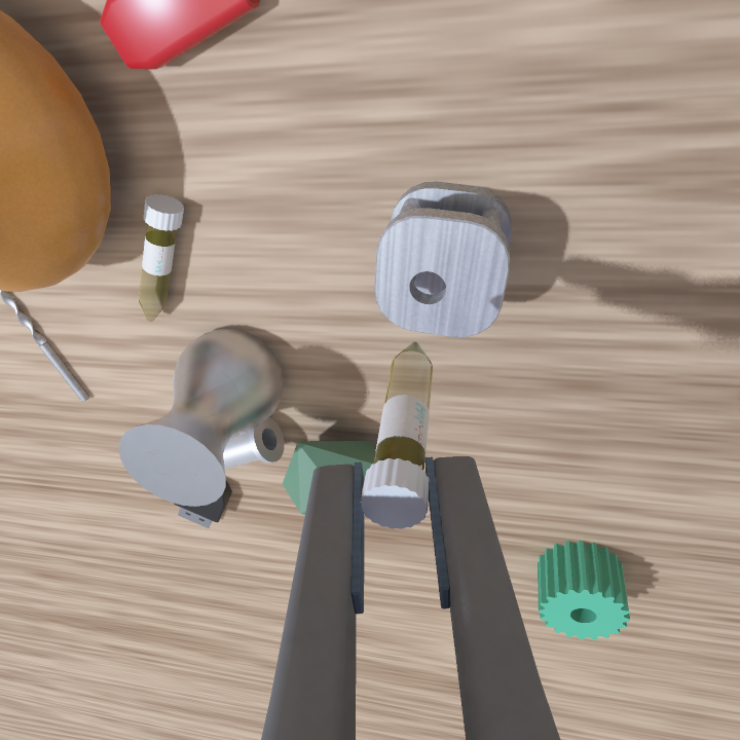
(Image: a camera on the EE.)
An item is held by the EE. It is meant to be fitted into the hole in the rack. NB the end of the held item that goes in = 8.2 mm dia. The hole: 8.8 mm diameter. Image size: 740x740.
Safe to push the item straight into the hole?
No. Tilt the item's back end 4.5 deg left, pivoting on its leading end. Move the item 0.6 mm left. Then guide it straight in.

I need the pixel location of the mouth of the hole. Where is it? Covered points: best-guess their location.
(427, 288)

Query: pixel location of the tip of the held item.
(414, 345)

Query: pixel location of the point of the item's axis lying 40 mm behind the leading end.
(394, 499)

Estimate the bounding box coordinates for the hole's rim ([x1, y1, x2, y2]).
[409, 271, 446, 304]

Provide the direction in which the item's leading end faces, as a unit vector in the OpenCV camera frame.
[0.13, -0.62, 0.78]

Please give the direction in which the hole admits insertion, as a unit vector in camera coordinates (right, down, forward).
[0.21, -0.58, 0.79]

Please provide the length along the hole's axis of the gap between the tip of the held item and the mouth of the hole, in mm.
24.3 mm

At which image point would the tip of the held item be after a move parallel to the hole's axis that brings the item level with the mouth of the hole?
(430, 289)

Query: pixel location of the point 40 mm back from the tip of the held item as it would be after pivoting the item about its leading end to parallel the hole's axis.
(375, 491)

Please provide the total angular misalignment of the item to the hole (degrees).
4.6 deg
